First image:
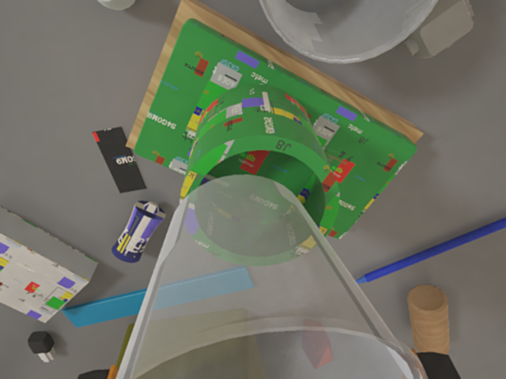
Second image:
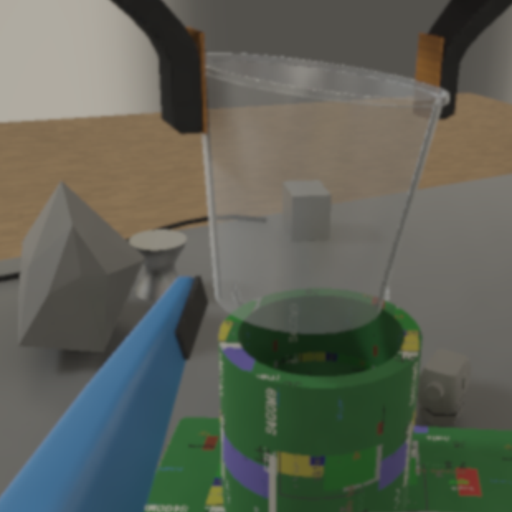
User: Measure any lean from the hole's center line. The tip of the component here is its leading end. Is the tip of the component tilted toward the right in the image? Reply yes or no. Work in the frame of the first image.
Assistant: no
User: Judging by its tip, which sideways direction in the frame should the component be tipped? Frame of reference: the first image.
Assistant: Right
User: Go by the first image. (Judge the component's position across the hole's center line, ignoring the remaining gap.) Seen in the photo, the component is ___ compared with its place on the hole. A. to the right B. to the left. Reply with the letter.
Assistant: B
